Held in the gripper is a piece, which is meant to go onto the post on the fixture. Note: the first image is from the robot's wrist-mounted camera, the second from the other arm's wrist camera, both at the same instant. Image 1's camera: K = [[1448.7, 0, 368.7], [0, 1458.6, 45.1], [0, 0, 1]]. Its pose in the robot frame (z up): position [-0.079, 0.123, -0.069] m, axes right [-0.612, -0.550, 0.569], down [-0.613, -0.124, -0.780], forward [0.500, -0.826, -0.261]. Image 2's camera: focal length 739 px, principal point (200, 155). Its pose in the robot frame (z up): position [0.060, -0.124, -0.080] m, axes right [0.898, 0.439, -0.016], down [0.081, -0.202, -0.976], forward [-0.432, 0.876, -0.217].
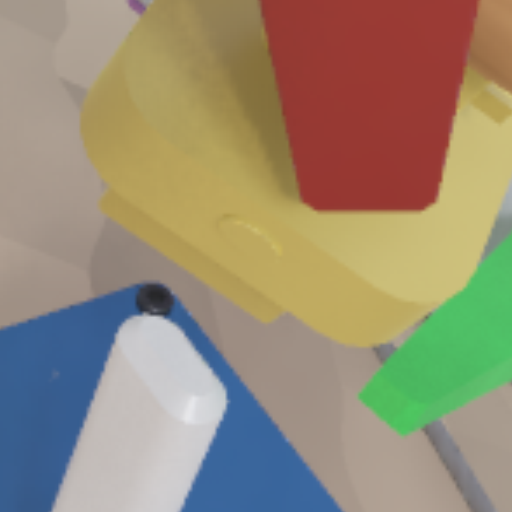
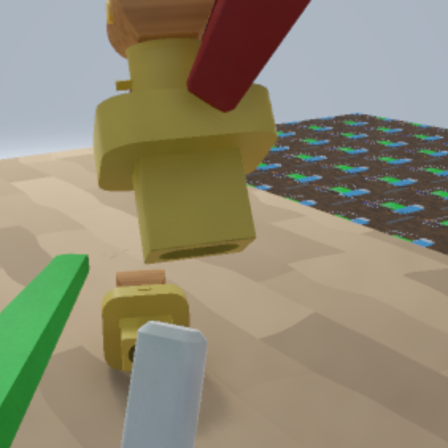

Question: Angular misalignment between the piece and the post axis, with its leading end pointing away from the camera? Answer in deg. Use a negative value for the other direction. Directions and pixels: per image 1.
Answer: +16
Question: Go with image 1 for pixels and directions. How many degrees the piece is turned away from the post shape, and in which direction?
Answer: 35° counterclockwise
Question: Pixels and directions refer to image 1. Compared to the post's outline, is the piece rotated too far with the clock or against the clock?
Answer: against
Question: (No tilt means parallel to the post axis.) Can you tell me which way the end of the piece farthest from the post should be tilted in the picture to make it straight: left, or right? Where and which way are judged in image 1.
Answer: Left
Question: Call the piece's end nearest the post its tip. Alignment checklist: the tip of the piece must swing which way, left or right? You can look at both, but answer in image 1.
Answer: right
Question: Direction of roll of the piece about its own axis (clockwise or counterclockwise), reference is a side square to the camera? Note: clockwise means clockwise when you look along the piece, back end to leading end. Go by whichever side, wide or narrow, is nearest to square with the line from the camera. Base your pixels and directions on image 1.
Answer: Counterclockwise
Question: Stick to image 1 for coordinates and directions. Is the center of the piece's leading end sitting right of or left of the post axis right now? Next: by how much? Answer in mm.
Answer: 2.1 mm left
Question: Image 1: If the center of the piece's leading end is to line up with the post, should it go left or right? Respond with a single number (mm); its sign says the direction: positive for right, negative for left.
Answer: +2.1
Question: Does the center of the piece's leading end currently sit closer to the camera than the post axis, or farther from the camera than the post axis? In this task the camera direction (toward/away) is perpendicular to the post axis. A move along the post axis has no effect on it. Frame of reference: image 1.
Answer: Farther
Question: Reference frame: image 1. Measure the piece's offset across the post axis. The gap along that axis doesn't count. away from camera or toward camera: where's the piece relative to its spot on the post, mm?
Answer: away from camera, 4.1 mm
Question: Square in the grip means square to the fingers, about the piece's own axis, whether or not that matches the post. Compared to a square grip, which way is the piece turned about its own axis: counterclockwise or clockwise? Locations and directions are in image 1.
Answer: Clockwise
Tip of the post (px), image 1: (177, 355)
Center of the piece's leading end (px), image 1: (210, 218)
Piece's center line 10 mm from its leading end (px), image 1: (252, 176)
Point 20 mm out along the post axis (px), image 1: (230, 223)
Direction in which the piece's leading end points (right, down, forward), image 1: [-0.49, 0.50, 0.72]
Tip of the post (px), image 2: (174, 326)
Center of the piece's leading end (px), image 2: (199, 251)
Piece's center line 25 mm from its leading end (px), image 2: (180, 138)
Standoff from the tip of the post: 16.0 mm
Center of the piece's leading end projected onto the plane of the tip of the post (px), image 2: (188, 330)
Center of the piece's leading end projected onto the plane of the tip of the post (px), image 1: (169, 322)
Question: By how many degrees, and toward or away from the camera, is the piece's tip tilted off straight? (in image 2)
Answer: 13 degrees, toward the camera.
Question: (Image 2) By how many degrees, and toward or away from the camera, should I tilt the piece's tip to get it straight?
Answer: 13 degrees, away from the camera.
